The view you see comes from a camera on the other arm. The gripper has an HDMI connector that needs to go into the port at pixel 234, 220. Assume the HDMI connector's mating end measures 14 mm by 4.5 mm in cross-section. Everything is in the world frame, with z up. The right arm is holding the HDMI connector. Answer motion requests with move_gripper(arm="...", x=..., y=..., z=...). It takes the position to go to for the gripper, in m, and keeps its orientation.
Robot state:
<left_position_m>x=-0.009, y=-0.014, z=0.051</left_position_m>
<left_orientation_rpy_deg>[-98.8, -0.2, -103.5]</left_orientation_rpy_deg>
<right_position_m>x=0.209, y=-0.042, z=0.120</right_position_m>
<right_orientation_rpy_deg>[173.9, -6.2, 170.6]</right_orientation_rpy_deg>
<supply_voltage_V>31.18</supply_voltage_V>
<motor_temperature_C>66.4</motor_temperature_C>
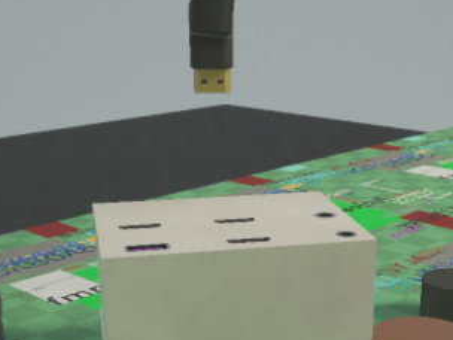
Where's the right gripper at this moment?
x=0.209, y=-0.042, z=0.120
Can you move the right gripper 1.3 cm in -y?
move_gripper(arm="right", x=0.209, y=-0.055, z=0.120)
